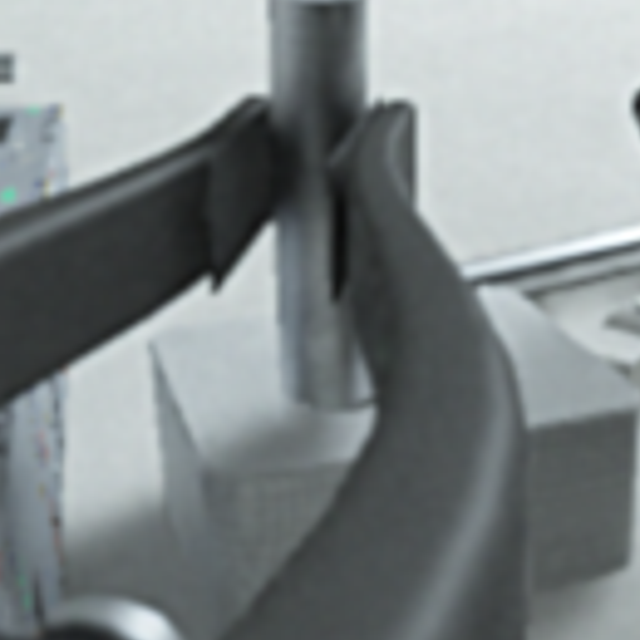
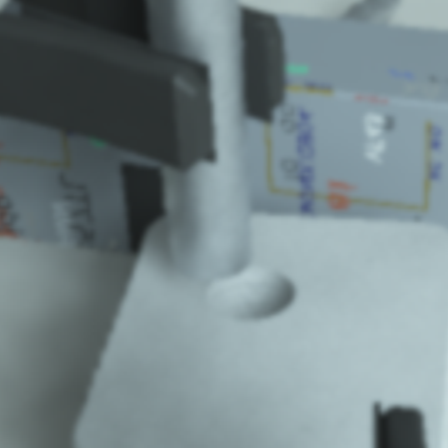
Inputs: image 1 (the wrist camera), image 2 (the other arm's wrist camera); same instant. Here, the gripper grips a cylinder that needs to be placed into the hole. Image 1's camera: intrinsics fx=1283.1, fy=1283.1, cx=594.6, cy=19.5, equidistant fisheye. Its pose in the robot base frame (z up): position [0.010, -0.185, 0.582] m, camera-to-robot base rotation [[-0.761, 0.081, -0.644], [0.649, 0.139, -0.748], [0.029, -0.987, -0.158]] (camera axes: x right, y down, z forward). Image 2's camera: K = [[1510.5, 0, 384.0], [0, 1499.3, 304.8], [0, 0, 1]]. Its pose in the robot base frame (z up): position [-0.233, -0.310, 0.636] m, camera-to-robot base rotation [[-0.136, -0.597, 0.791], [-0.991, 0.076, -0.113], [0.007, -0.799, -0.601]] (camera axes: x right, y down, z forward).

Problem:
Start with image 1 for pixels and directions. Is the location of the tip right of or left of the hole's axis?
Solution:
left
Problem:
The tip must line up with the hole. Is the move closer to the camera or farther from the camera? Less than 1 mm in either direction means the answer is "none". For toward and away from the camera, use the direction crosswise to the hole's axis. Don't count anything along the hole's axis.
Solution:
farther
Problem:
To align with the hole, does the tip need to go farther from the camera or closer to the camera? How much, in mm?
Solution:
farther, 6.4 mm
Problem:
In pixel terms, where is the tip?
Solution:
x=327, y=387
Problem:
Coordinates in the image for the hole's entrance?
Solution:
x=338, y=392
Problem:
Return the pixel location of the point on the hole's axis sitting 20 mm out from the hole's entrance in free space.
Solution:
x=332, y=244
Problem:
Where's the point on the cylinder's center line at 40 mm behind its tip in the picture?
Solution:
x=318, y=63
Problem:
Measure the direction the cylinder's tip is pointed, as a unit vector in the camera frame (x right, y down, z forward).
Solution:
[-0.03, 0.99, 0.16]
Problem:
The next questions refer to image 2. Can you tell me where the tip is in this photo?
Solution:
x=212, y=257
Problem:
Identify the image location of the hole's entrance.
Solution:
x=251, y=293
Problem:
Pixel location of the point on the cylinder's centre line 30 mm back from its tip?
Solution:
x=198, y=68
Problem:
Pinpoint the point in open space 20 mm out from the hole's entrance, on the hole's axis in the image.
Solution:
x=244, y=172
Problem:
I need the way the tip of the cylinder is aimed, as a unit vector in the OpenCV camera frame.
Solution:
[-0.01, 0.80, 0.60]
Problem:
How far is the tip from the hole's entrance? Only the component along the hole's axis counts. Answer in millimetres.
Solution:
3.8 mm
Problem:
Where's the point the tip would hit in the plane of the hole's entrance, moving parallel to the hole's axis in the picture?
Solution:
x=213, y=278
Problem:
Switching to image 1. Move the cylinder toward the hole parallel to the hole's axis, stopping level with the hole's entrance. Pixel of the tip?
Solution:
x=328, y=415
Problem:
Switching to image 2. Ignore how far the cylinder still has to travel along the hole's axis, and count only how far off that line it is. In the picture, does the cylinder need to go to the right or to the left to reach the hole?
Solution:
It needs to go to the right.
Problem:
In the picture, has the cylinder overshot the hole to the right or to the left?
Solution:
It has overshot to the left.
